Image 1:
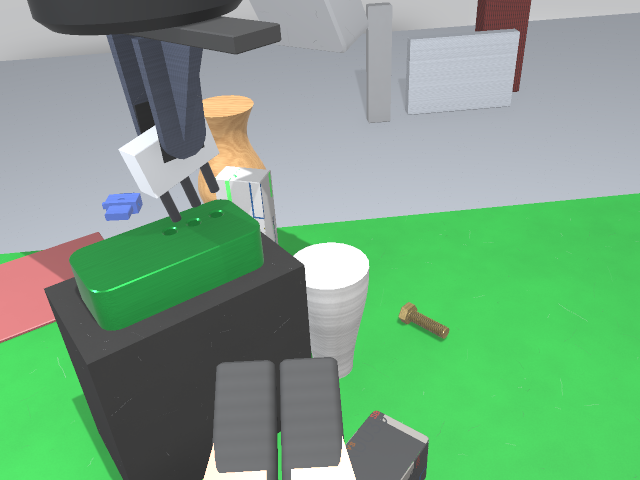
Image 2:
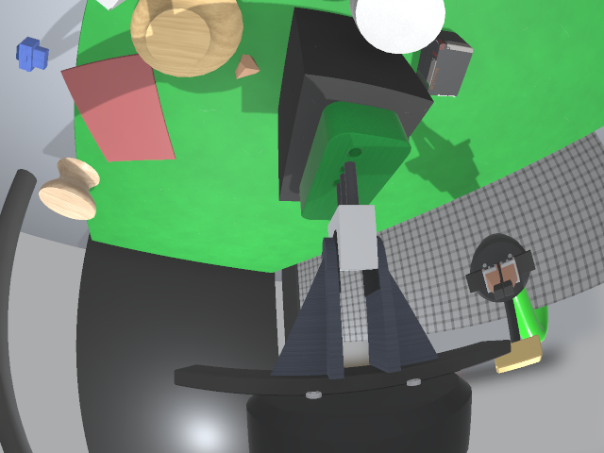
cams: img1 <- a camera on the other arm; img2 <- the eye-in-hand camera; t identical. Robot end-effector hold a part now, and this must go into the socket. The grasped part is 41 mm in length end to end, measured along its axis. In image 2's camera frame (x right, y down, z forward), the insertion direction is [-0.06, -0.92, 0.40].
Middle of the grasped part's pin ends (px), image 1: (196, 204)
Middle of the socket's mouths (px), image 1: (193, 222)
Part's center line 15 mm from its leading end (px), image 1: (184, 178)
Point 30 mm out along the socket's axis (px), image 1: (182, 164)
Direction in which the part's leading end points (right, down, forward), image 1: [0.24, 0.74, 0.63]
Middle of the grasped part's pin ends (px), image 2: (345, 175)
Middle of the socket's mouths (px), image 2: (346, 169)
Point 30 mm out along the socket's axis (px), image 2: (357, 228)
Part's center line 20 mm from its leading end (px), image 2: (347, 219)
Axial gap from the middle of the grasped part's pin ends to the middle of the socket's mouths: 6.5 mm
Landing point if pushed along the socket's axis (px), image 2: (342, 163)
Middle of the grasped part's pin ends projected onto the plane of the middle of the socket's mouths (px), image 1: (198, 216)

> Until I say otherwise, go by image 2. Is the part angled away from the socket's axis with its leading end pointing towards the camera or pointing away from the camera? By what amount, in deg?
12° towards

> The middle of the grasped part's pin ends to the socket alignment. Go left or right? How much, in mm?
1.3 mm right

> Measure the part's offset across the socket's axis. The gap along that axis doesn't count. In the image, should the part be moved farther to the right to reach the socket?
Yes

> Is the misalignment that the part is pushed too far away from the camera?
No

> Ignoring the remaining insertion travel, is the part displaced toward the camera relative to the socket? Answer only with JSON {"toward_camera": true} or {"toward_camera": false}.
{"toward_camera": true}

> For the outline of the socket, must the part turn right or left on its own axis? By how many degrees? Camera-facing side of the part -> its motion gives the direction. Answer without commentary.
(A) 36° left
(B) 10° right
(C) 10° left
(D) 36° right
B

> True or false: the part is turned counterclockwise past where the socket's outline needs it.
True
